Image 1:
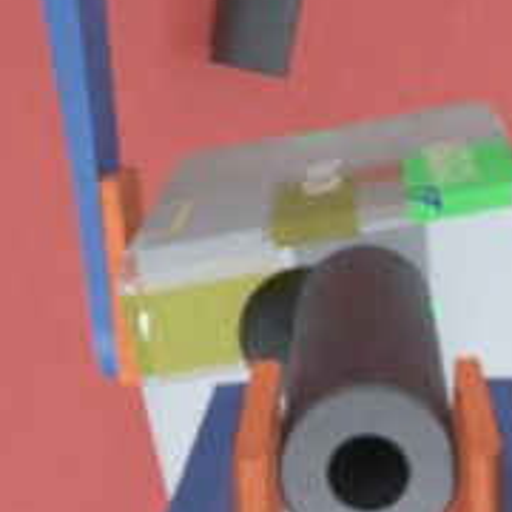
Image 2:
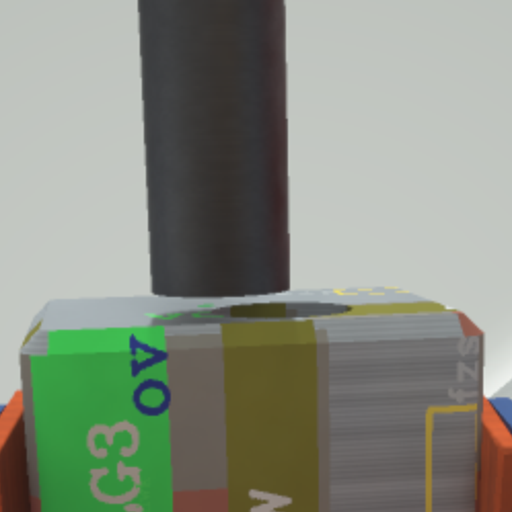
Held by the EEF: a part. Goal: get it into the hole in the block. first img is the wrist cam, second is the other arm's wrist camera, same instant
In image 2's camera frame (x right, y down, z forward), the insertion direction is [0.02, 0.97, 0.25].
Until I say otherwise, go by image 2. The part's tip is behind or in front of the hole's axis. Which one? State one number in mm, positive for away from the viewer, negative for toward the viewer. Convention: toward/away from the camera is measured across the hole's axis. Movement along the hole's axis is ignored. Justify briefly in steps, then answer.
Image 2: leading end at (221, 290), hole at (281, 309)
Image 1: leading end at (365, 312), hole at (308, 334)
Let g be the gap along the axis, d the offset away from image 2's camera, and s the offset to the right in image 2
s ≈ -6.4 mm
In image 2 it looks 2.2 mm out along the axis: 0.99 g + 0.11 d = 2.2
In image 1 it looks -3.1 mm out along the axis: 0.27 g + 0.95 d + 0.16 s = -3.1
Solving: g = 2.5 mm, d = -2.9 mm
=> -2.9
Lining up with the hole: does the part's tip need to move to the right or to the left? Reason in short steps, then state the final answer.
Leading end at (221, 290), hole at (281, 309)
Gap along the axis ≈ 2.5 mm
Pushed straight in, it lands at (221, 314)
Its miss has a component of 60.0 px to the left
Scale that way ≈ 9.33 px/mm
Offset = 60.0 / 9.33 = 6.4 mm
=> Right
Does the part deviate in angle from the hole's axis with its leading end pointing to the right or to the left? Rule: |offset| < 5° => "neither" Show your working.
Leading end at (221, 290)
20 mm back along its center line: (214, 92)
If it were straight, that would be at (214, 92)
The difference has a component of 0.0 px to the left
At about 9.87 px/mm, that's 0.0 / 9.87 = 0.0 mm
Its tail end leans asin(0.0 / 20) = 0° that way
=> neither
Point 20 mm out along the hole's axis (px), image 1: (302, 389)
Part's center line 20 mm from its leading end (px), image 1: (366, 365)
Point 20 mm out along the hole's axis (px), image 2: (277, 118)
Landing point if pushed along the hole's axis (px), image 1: (365, 306)
